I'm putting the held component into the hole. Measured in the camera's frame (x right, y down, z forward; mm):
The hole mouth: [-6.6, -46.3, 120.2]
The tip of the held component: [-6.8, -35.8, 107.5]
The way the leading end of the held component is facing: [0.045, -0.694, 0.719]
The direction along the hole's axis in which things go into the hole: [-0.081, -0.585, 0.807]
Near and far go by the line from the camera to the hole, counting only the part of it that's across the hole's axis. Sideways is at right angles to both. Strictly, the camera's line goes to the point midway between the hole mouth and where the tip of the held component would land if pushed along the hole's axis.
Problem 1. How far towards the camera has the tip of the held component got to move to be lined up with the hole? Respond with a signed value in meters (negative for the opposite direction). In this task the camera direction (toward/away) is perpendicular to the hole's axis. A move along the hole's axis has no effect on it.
+0.001
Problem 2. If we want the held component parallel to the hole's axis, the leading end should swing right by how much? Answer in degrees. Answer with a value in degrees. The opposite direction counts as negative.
-8
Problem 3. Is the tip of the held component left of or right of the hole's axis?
left
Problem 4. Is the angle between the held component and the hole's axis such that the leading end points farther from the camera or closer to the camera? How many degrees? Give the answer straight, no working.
8° closer
